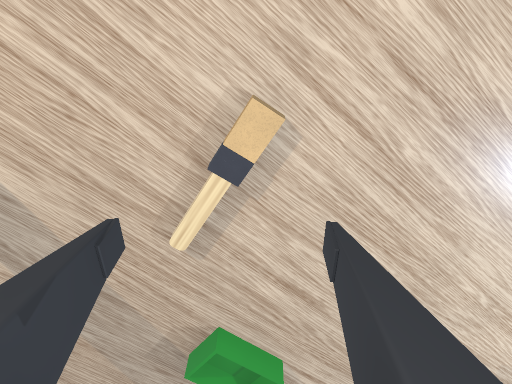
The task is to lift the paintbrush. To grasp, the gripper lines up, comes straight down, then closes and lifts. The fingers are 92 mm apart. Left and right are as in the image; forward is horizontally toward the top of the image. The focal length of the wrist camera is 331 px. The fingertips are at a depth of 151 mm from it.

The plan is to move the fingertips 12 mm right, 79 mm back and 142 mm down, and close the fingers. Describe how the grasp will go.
A finger hits the paintbrush on the way in.

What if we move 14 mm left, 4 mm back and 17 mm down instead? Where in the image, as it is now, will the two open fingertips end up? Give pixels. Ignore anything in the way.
(110, 219) and (291, 222)

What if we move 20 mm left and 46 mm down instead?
(118, 185) and (276, 187)

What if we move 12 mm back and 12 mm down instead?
(136, 238) and (317, 241)
